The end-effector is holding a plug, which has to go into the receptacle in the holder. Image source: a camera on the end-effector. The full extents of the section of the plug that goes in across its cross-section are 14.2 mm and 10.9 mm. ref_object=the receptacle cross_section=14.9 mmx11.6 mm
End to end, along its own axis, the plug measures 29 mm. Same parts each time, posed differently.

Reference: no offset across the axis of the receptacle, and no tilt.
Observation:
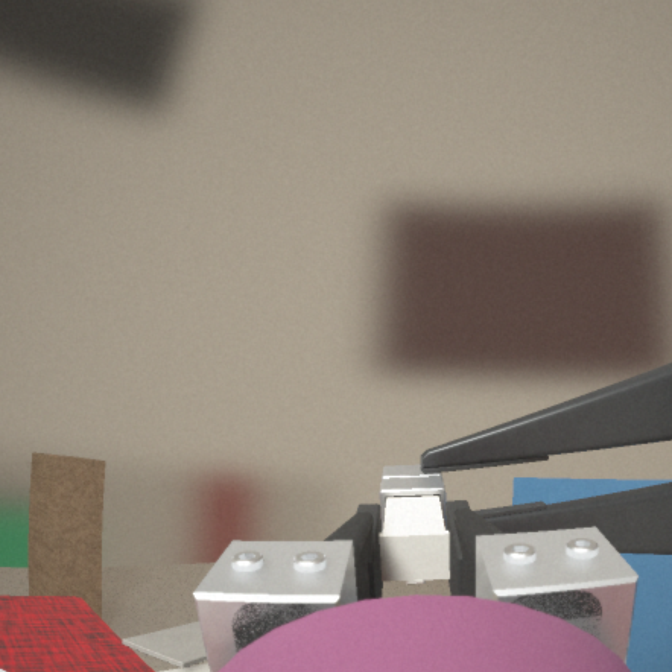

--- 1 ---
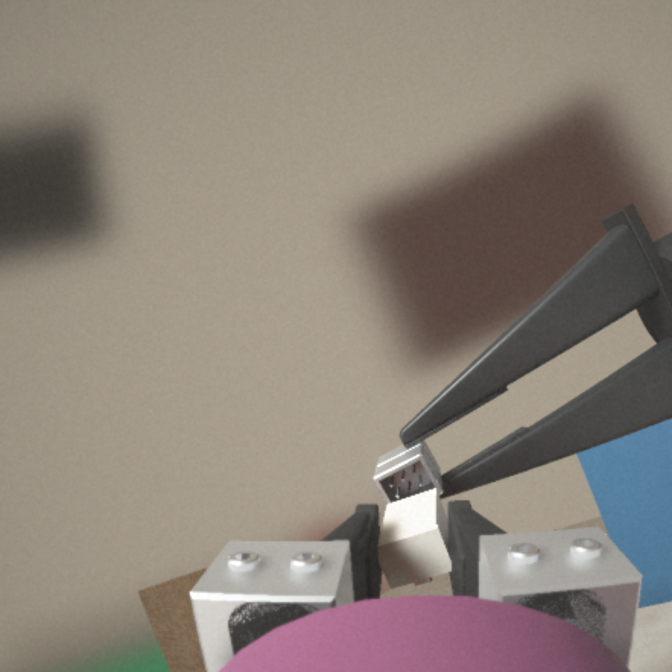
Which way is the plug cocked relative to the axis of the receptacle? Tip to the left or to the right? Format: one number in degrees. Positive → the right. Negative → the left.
2
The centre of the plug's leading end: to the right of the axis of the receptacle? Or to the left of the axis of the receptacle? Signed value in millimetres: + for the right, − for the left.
3.4
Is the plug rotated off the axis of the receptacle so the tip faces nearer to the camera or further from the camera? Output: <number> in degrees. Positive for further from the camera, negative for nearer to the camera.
-1
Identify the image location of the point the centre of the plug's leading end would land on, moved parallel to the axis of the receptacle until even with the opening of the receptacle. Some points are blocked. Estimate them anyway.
(418, 486)
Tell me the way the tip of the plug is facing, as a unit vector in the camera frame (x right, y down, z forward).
[0.07, -0.17, 0.98]
